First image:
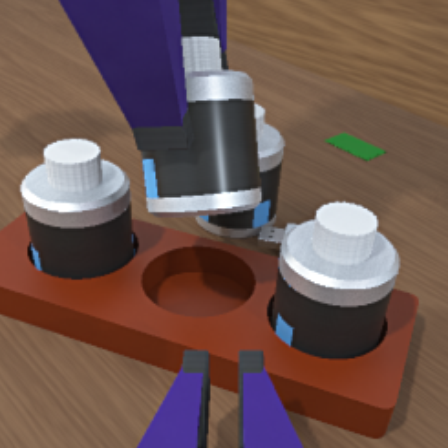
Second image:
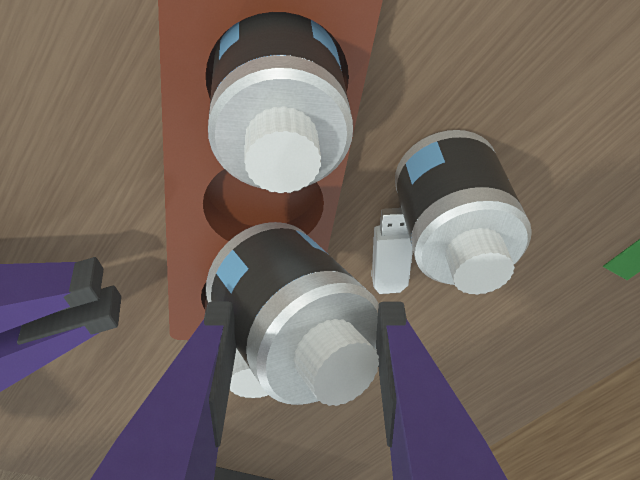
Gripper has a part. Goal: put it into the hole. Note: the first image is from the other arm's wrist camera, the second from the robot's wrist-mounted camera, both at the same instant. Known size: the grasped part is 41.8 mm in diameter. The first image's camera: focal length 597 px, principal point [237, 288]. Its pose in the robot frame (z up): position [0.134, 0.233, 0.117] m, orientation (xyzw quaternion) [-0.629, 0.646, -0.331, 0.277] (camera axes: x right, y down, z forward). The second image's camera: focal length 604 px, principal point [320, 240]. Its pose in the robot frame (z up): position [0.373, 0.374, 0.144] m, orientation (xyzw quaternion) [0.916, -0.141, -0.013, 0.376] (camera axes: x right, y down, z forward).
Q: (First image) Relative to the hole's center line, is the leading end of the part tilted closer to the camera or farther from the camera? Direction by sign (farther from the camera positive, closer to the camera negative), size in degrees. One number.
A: -27

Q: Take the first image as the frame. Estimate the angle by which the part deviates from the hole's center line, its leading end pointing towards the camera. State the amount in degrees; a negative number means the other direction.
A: 27

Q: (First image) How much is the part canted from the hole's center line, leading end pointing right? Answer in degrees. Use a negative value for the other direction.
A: 7

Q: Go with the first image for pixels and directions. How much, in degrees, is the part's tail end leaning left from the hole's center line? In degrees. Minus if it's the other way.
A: 7

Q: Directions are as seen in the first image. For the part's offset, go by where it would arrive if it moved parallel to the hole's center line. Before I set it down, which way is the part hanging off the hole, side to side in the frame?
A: Right

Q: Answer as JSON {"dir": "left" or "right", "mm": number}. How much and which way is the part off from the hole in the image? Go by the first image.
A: {"dir": "right", "mm": 2}

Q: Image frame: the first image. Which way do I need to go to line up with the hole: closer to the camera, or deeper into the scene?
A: Deeper into the scene.

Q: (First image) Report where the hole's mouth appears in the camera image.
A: [198, 279]

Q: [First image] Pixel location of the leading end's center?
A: [205, 210]

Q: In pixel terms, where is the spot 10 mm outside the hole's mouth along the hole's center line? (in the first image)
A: [199, 259]

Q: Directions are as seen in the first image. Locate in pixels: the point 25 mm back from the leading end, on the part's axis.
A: [198, 141]

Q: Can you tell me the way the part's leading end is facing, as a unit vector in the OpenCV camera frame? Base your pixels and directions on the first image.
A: [0.08, 0.97, 0.22]

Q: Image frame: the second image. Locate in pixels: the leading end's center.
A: [261, 274]

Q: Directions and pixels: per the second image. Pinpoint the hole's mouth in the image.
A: [263, 206]

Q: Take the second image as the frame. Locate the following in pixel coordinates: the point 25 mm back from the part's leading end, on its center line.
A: [293, 312]

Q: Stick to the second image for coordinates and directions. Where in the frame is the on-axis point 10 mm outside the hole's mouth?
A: [264, 224]

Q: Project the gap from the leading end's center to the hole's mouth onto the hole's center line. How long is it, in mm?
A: 34 mm

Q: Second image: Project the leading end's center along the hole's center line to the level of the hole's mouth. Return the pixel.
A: [260, 211]

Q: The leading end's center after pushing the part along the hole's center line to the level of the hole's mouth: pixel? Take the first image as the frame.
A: [203, 282]

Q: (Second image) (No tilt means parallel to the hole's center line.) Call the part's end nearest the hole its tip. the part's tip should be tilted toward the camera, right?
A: yes

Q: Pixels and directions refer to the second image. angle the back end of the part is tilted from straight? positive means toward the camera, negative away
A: +16°
